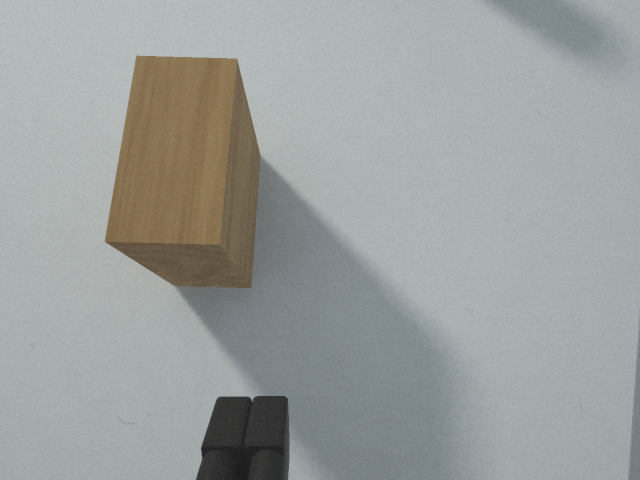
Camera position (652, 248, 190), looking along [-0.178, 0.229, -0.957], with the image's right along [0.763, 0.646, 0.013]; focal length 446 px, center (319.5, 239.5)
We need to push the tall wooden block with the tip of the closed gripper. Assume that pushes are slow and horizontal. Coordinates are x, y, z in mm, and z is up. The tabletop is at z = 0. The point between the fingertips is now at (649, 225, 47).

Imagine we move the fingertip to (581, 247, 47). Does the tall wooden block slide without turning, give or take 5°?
No
